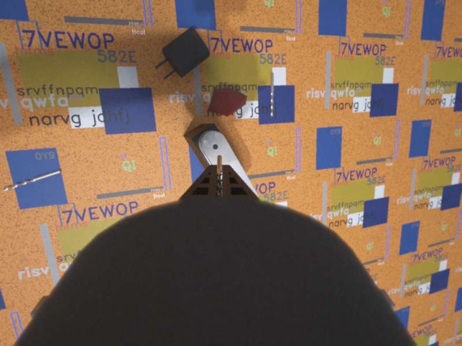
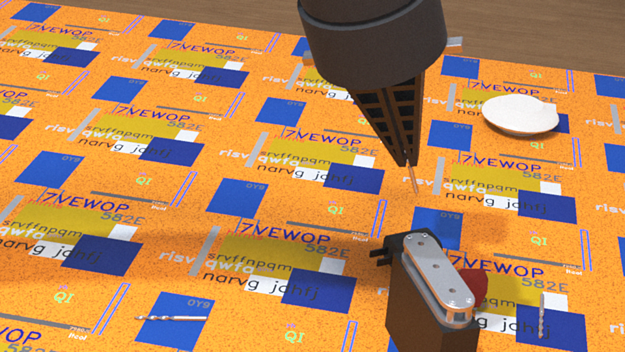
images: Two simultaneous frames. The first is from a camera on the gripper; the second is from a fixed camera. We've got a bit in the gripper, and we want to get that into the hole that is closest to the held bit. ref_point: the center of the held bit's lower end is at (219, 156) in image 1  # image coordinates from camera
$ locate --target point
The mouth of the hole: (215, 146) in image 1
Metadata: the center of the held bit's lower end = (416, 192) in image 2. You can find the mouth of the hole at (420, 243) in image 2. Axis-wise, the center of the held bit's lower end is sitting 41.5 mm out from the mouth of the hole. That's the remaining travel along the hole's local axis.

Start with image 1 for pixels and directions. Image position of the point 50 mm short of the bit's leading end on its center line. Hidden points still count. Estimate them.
(219, 193)
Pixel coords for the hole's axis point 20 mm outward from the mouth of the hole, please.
(221, 148)
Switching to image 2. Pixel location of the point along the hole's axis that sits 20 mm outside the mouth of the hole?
(424, 219)
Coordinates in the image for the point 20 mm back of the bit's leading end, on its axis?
(411, 170)
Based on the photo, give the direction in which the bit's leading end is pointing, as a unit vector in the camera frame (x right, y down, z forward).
[0.25, 0.72, 0.64]
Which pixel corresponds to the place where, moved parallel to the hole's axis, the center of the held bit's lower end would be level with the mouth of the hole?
(409, 244)
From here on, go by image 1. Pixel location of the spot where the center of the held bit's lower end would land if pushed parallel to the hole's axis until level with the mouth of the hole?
(207, 150)
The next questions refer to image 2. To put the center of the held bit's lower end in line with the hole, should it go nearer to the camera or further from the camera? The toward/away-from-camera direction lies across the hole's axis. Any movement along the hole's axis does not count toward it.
further
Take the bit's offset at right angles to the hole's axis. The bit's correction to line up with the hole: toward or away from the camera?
Away
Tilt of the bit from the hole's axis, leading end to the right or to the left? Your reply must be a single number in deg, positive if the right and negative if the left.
15.6
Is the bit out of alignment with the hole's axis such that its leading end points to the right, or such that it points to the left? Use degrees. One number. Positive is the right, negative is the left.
15.6
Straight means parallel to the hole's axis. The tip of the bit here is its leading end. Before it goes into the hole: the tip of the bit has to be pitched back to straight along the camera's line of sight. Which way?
Toward the lens
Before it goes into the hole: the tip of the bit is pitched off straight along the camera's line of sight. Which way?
Away from the lens
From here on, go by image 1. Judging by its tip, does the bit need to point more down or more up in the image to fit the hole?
down
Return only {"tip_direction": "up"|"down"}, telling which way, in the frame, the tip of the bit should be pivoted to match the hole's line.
{"tip_direction": "down"}
